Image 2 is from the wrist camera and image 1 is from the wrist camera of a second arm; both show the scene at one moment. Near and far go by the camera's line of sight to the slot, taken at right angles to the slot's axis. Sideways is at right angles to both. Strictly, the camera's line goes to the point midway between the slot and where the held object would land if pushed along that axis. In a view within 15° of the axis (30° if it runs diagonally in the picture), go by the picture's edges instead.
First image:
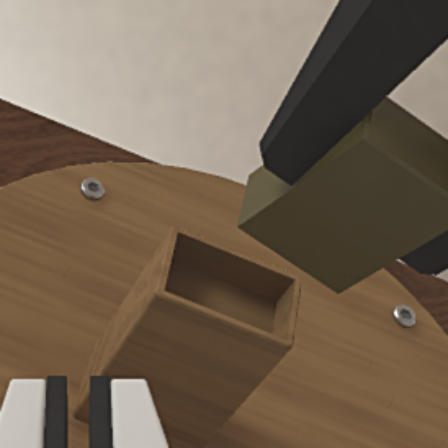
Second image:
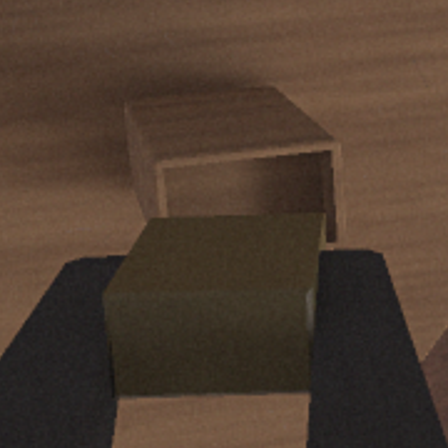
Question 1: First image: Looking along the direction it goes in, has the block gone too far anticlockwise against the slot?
No
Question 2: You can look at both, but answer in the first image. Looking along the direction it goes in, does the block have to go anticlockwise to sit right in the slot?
Yes
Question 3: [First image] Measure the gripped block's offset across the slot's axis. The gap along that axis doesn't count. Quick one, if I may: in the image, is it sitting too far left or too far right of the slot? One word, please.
right
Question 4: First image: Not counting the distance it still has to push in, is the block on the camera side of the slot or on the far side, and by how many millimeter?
On the far side, 4.1 mm.
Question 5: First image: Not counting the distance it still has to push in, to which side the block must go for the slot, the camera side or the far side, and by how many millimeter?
To the camera side, 4.1 mm.
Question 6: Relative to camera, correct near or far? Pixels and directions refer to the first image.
Near
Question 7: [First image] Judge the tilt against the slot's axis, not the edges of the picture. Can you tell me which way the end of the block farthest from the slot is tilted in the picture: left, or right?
Right
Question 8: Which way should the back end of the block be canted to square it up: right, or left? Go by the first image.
It should be canted left.
